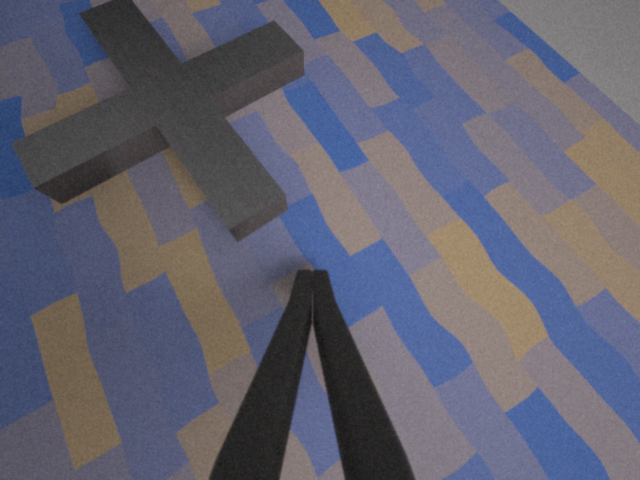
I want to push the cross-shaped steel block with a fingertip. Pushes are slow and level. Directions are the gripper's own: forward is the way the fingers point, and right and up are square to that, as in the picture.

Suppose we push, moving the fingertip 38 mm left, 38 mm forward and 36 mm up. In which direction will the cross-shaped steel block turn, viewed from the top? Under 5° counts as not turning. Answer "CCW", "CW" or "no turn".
no turn
